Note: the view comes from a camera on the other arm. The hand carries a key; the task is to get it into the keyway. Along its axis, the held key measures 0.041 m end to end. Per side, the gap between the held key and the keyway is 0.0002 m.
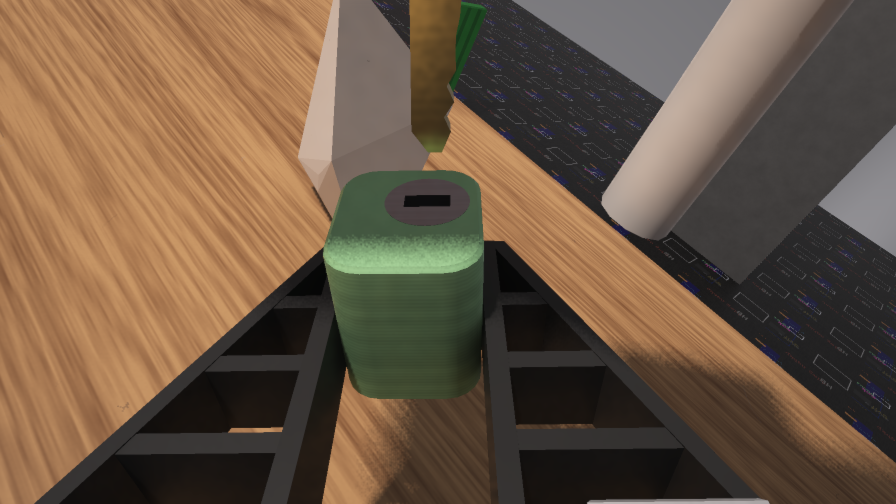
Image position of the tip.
[434, 147]
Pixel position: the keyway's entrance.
[427, 201]
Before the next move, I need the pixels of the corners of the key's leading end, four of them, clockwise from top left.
[427, 142], [441, 142], [441, 152], [427, 152]
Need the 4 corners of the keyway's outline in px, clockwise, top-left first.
[405, 195], [450, 195], [450, 206], [403, 207]
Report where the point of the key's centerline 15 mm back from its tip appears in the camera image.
[436, 31]
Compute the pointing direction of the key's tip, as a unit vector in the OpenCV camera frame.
[-0.03, 0.75, 0.66]
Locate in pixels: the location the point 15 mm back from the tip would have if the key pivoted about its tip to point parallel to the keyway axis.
[429, 29]
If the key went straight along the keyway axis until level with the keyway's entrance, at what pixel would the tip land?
[437, 200]
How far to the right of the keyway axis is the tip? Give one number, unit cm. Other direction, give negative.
0.14
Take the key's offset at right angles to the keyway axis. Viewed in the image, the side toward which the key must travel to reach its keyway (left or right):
Left
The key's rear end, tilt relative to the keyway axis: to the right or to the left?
right
